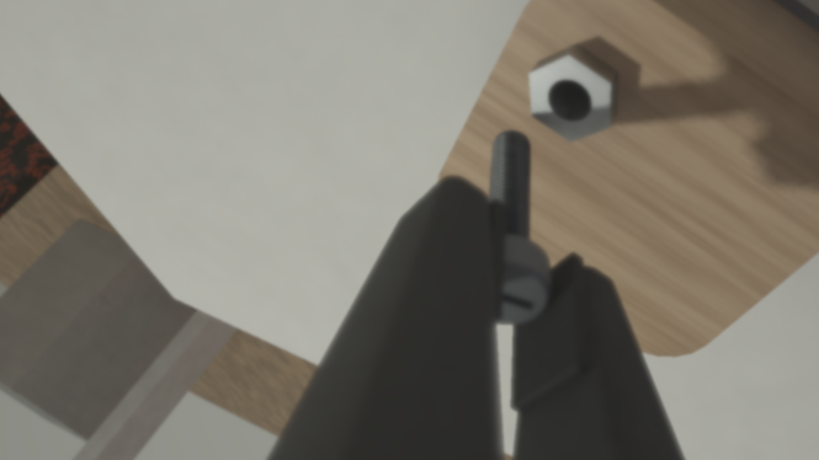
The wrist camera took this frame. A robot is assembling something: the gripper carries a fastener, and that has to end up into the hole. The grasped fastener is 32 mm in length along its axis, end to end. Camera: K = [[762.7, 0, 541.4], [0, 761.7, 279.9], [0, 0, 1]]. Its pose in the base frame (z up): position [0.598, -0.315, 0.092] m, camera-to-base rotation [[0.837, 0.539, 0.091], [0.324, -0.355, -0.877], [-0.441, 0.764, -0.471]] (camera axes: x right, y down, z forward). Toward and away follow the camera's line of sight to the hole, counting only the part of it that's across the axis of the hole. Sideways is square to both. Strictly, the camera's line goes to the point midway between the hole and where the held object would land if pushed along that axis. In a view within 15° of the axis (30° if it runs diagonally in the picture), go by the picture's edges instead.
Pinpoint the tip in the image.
(511,145)
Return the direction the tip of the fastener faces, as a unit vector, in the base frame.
[-0.33, -0.36, -0.87]
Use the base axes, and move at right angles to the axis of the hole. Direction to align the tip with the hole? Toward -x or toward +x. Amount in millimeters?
+x, 3.8 mm
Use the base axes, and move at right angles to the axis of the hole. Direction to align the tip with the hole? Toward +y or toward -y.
+y
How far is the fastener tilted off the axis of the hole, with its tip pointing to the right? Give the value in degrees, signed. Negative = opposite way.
-19
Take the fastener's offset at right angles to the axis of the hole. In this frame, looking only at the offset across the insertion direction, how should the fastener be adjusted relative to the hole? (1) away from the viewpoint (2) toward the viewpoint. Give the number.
2
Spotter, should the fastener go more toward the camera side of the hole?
Yes
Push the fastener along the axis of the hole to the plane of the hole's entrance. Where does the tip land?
(519,134)
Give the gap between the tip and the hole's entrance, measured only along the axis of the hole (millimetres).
3.2 mm
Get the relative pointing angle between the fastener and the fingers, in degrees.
0 deg
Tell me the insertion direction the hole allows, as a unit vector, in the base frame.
[0.00, -0.27, -0.96]
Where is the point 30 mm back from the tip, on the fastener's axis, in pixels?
(506,283)
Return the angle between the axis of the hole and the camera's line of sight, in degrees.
34 deg
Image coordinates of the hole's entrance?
(569,100)
